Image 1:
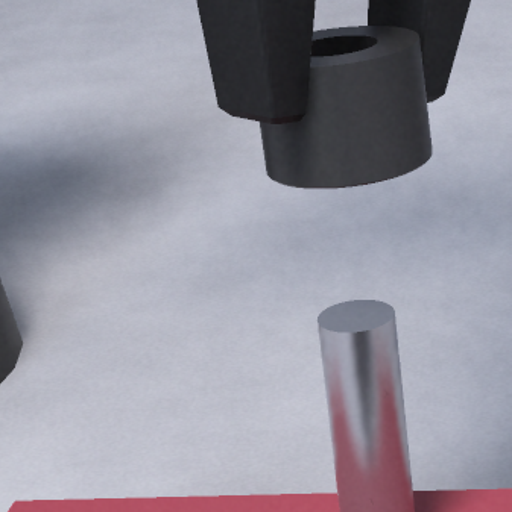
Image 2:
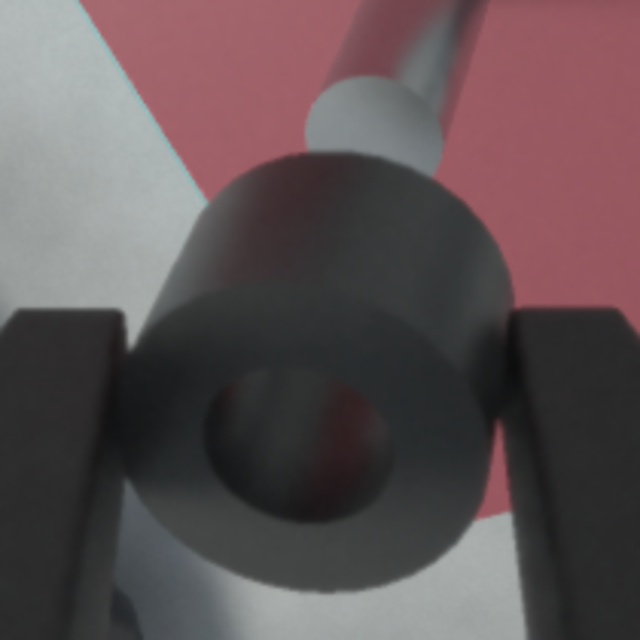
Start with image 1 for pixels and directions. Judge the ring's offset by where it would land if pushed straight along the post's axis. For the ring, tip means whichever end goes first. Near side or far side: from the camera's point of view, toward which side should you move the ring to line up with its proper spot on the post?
Near side
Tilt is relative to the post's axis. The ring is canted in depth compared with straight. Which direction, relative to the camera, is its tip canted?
Toward the camera
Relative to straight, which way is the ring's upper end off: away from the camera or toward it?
Its upper end is off away from the camera.
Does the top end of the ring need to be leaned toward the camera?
Yes
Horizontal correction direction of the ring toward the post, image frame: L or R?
L
